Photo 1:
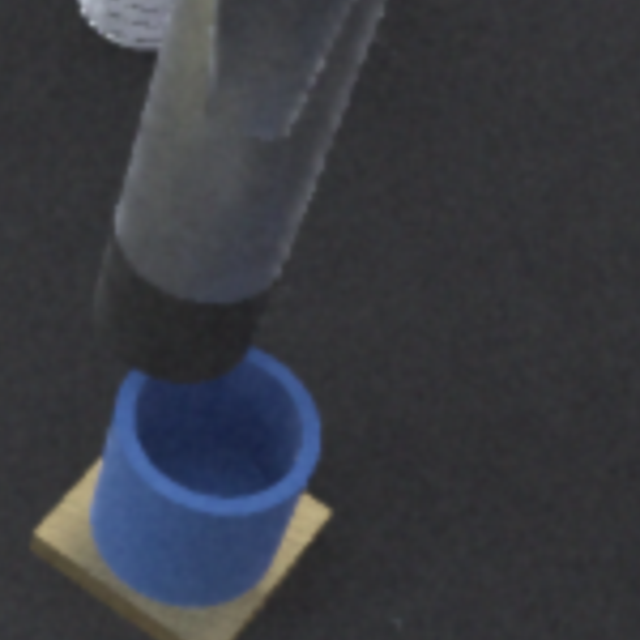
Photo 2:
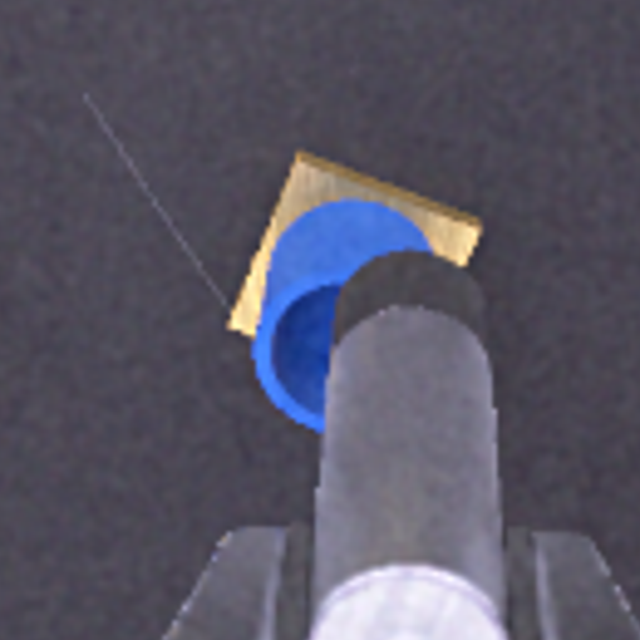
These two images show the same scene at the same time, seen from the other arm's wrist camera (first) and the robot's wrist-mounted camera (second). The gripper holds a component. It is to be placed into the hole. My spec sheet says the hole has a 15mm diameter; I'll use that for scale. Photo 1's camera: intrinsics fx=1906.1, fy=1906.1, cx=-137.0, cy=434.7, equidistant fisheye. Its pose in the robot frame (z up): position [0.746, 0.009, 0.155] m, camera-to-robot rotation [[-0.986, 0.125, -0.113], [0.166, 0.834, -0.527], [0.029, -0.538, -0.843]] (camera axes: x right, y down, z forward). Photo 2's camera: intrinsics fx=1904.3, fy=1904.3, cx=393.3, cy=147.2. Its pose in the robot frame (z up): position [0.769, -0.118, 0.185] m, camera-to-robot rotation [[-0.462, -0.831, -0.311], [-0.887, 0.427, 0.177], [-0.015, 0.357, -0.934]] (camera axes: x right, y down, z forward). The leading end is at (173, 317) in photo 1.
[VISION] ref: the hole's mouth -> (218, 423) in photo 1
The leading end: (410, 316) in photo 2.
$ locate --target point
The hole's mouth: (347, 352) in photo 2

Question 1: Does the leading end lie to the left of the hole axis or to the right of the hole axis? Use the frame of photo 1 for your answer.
left
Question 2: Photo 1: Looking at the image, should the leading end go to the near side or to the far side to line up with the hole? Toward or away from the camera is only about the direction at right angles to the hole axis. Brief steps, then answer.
Photo 1: leading end at (173, 317), hole at (218, 423)
Photo 2: leading end at (410, 316), hole at (347, 352)
Let g be the gap along the axis, d the offset away from photo 1's camera, and s the offset to the right in photo 1
s ≈ -6.4 mm
In photo 1 it looks 7.4 mm out along the axis: 0.57 g + 0.82 d + 0.03 s = 7.4
In photo 2 it looks 5.6 mm across the axis (right is positive): 1.0 d + 0.06 s = 5.6
Solving: g = 4.7 mm, d = 6.0 mm
Answer: near side
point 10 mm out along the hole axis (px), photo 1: (241, 357)
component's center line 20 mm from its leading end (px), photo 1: (223, 168)
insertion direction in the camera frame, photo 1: [-0.03, 0.54, 0.84]
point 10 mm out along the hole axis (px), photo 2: (343, 402)
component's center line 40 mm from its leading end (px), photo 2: (408, 571)
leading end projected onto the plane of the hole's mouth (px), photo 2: (410, 294)
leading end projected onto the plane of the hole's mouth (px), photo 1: (165, 348)
